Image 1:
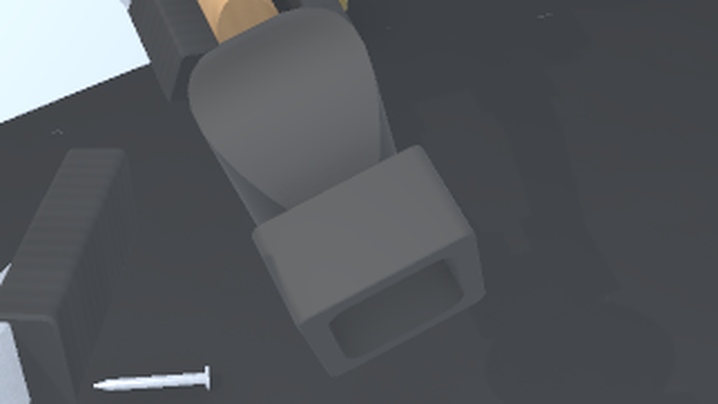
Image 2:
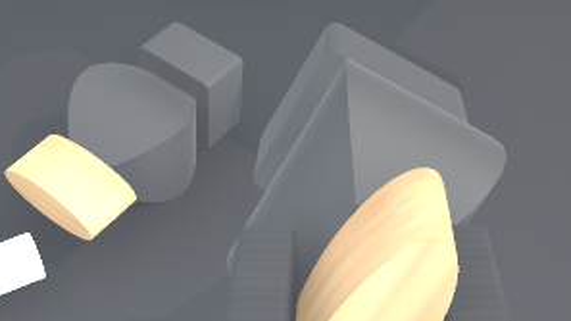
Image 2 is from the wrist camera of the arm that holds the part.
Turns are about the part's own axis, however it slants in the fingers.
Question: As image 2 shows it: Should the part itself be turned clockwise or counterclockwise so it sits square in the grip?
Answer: counterclockwise
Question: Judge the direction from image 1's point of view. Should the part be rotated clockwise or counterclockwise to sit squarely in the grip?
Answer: clockwise
